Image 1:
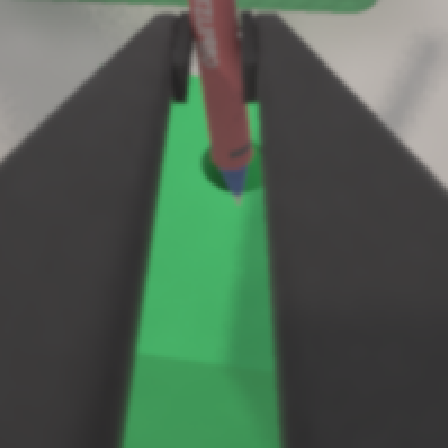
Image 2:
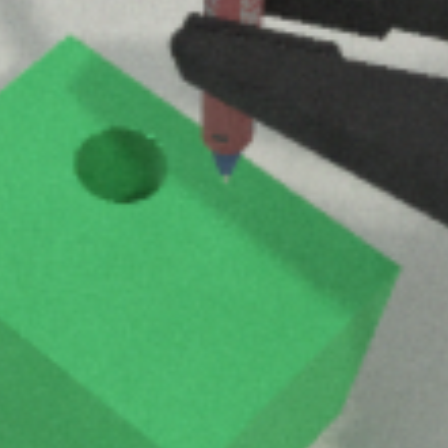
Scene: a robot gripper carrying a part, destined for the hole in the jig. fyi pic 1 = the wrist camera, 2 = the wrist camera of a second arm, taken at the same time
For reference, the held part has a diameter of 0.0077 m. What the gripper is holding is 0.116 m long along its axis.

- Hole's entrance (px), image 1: (236, 163)
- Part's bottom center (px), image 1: (238, 203)
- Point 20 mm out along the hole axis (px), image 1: (242, 101)
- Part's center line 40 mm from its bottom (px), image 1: (218, 50)
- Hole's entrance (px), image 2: (121, 164)
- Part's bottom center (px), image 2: (225, 181)
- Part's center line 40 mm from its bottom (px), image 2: (231, 29)
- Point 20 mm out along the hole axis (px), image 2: (132, 86)
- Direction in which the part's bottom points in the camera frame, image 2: [0.14, 0.43, 0.89]
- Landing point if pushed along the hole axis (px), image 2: (215, 223)
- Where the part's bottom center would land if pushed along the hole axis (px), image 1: (235, 237)
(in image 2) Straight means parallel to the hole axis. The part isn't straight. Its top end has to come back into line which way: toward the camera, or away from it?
away
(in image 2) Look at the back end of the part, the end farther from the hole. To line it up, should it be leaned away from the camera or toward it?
Away
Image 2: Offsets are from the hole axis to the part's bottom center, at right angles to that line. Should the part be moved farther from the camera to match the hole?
Yes
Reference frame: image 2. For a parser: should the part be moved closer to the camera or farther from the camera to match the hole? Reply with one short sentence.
It should be moved farther from the camera.
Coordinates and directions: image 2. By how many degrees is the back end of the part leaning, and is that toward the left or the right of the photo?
6°, toward the left.
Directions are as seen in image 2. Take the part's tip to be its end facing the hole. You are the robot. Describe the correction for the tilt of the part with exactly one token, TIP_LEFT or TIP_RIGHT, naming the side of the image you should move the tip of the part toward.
TIP_LEFT
